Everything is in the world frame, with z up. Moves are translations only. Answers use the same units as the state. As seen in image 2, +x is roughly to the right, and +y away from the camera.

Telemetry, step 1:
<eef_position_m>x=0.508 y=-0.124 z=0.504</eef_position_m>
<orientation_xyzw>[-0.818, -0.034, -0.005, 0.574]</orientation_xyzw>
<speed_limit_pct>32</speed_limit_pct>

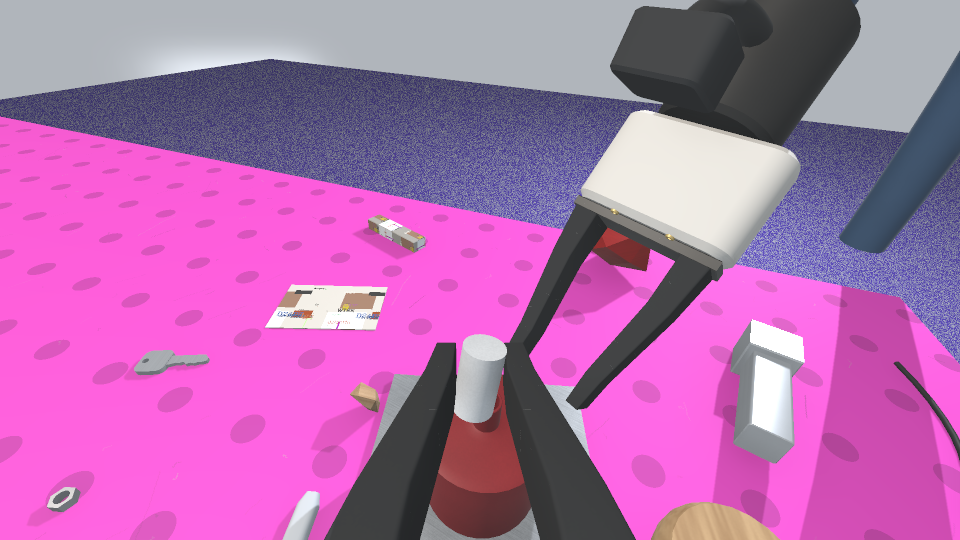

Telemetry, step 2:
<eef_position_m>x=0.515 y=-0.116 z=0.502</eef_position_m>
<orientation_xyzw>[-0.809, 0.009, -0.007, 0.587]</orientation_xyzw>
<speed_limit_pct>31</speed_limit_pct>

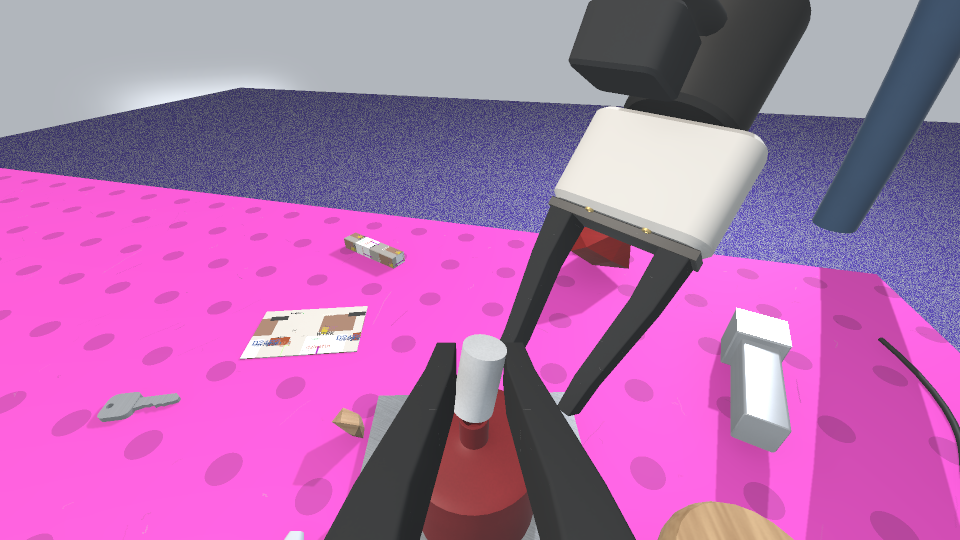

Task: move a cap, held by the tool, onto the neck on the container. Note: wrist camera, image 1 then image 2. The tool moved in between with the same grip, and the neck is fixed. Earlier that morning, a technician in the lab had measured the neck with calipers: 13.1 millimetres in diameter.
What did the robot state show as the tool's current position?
x=0.515 y=-0.116 z=0.502
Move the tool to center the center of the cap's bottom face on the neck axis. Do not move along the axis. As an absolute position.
x=0.515 y=-0.114 z=0.502
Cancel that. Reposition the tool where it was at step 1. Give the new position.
x=0.508 y=-0.124 z=0.504
